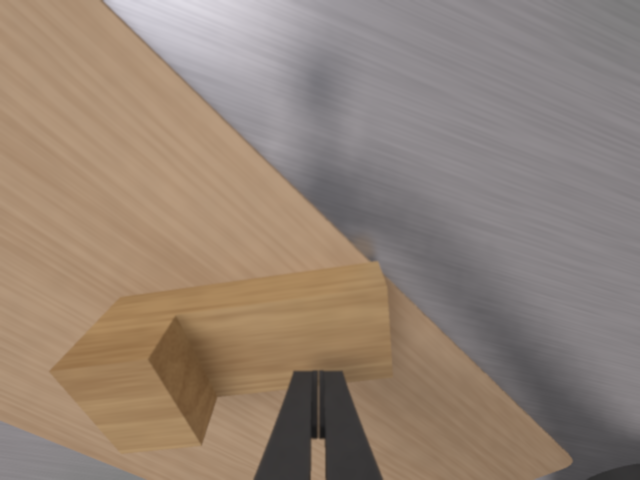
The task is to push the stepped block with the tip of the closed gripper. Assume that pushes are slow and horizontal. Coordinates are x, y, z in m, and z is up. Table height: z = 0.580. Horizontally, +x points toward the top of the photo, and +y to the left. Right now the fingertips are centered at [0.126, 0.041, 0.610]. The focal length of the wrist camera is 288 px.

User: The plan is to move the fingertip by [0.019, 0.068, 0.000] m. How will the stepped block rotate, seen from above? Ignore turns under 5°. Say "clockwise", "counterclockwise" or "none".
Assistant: counterclockwise

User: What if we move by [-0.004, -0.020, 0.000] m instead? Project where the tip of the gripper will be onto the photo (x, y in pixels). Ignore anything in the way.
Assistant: [370, 381]

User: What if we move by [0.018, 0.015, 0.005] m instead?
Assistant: [272, 354]

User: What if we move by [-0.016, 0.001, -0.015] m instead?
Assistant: [314, 369]

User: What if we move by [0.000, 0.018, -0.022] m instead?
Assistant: [276, 332]
